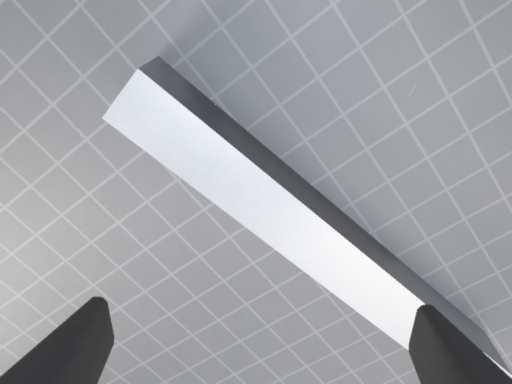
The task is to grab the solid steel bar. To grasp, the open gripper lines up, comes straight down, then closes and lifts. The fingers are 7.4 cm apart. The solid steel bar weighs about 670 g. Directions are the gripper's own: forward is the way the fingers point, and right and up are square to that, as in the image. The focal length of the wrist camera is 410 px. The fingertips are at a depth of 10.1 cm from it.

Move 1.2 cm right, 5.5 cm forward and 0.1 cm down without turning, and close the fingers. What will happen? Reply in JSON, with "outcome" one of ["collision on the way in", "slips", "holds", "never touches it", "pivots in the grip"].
{"outcome": "pivots in the grip"}
